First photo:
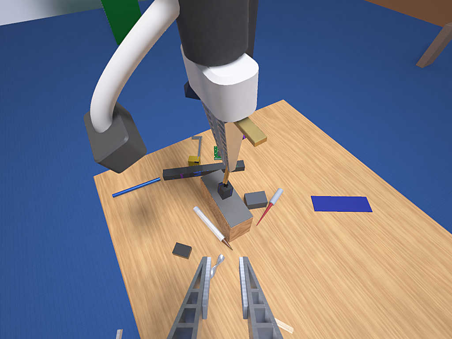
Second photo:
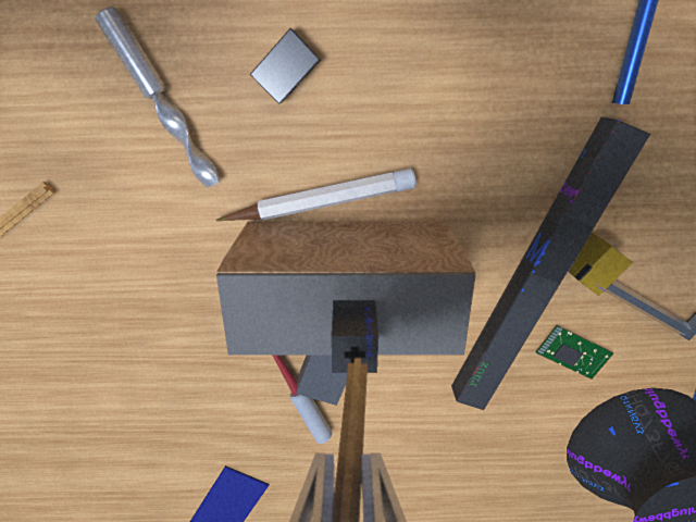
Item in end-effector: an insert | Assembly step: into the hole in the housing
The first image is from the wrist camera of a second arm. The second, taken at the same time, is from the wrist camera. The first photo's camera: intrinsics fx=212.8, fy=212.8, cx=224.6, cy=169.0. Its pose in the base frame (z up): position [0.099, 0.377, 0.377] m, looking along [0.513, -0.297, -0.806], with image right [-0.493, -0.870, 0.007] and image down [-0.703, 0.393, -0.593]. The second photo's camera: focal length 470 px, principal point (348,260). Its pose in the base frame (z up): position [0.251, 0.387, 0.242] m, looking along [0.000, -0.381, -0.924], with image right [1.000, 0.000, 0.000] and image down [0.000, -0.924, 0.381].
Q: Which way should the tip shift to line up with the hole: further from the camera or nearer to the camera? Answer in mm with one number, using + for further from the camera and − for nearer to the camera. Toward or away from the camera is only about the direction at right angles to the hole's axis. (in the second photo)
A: 2.1

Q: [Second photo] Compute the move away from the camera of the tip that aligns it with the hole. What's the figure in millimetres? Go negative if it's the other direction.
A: 2.1

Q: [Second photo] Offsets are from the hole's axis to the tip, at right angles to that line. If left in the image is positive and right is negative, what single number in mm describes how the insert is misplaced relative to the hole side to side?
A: -1.1 mm

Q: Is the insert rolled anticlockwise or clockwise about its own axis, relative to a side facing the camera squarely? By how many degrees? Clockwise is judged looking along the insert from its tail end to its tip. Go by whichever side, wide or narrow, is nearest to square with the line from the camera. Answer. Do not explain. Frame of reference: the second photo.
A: Anticlockwise, 3.0°

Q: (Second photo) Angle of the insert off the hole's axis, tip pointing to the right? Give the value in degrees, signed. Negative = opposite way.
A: 4.1

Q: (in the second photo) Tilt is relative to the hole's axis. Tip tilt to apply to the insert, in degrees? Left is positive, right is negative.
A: +4.1°
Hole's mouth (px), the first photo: (225,185)
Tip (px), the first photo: (224,182)
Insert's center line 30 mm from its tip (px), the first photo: (227,171)
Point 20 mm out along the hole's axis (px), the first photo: (227,178)
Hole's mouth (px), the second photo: (354,354)
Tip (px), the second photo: (357,366)
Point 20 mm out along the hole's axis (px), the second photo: (355,392)
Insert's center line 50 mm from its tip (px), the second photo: (347,489)
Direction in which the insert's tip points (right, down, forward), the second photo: [0.07, -0.47, 0.88]
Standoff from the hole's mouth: 8.9 mm
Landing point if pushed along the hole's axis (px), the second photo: (357,350)
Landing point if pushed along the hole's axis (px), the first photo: (224,185)
